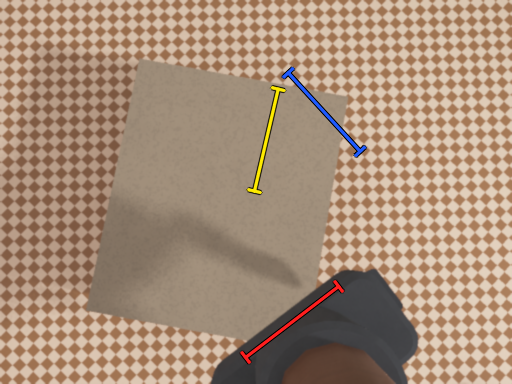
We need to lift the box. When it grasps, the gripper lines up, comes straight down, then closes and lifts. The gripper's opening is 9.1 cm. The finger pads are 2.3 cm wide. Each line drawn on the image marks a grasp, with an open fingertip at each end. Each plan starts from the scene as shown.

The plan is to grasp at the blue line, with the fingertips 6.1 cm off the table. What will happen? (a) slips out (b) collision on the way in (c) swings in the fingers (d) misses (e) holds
a

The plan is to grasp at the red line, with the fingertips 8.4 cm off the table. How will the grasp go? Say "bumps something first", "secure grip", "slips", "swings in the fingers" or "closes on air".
slips
